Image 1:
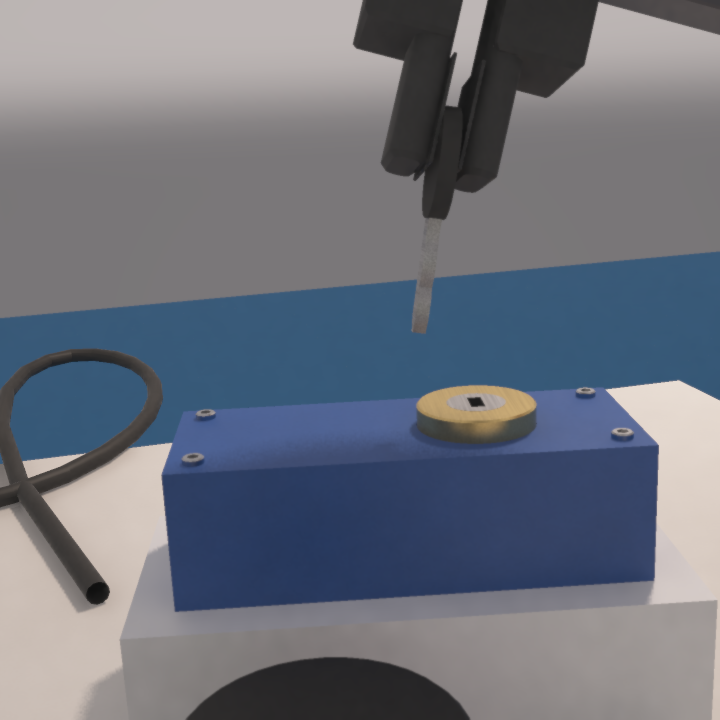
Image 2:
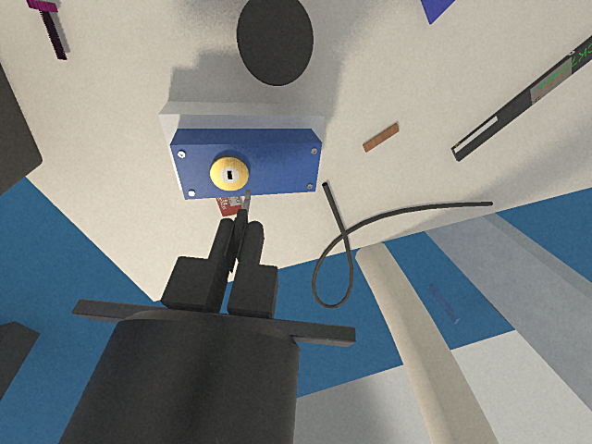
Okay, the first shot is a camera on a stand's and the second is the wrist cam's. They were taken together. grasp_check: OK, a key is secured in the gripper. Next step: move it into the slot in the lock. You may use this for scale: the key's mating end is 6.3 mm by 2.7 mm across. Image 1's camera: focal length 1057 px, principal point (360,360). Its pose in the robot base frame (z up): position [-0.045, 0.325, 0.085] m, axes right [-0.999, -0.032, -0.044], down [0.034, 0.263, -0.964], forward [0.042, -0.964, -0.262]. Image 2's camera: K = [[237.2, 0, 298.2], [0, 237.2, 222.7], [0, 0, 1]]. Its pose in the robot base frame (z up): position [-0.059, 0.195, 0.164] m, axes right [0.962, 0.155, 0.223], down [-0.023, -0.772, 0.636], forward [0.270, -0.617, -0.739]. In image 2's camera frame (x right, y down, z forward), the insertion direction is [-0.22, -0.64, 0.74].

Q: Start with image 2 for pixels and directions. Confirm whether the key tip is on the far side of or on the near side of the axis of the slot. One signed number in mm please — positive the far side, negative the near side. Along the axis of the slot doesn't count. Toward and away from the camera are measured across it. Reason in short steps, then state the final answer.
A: Image 2: tip at (248,190), slot at (229,175)
Image 1: tip at (418,332), slot at (475,402)
Let g be the gap along the axis, d the offset away from image 2's camera, and s the offset to the right in image 2
s ≈ 11.2 mm
In image 2 it looks 9.3 mm out along the axis: 0.48 g + 0.88 d - 0.06 s = 9.3
In image 1 it looks 14.5 mm out along the axis: 0.95 g + 0.3 d - 0.04 s = 14.5
Solving: g = 14.7 mm, d = 3.3 mm
Answer: 3.3
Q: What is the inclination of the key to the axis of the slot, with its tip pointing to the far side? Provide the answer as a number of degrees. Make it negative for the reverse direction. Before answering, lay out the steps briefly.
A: Tip at (248,190)
30 mm back along its center line: (243,224)
If it were straight, that would be at (252,220)
The difference has a component of 4.5 px to the far side
At about 1.42 px/mm, that's 4.5 / 1.42 = 3.2 mm
Its back end leans asin(3.2 / 30) = 6° that way, so its tip points to the near side
Answer: -6
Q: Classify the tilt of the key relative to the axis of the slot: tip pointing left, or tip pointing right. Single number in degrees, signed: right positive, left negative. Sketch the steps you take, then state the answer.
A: Tip at (248,190)
30 mm back along its center line: (243,224)
If it were straight, that would be at (252,220)
The difference has a component of 9.6 px left
At about 1.88 px/mm, that's 9.6 / 1.88 = 5.1 mm
Its back end leans asin(5.1 / 30) = 10° that way, so its tip points right
Answer: 10
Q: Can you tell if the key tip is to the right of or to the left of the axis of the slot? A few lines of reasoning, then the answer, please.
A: Tip at (248,190), slot at (229,175)
Gap along the axis ≈ 14.7 mm
Pushed straight in, it lands at (247,179)
Its miss has a component of 17.3 px right
Scale that way ≈ 1.54 px/mm
Offset = 17.3 / 1.54 = 11.2 mm
Answer: right
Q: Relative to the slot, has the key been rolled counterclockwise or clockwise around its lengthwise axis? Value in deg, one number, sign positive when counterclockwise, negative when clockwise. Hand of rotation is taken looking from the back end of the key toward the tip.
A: 0
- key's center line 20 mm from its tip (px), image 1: (431,235)
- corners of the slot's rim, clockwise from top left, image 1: (466,397), (480,397), (485,406), (471,407)
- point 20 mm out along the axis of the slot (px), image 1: (474,308)
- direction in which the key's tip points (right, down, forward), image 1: [-0.12, 0.98, 0.15]
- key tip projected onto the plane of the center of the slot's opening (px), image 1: (420,400)
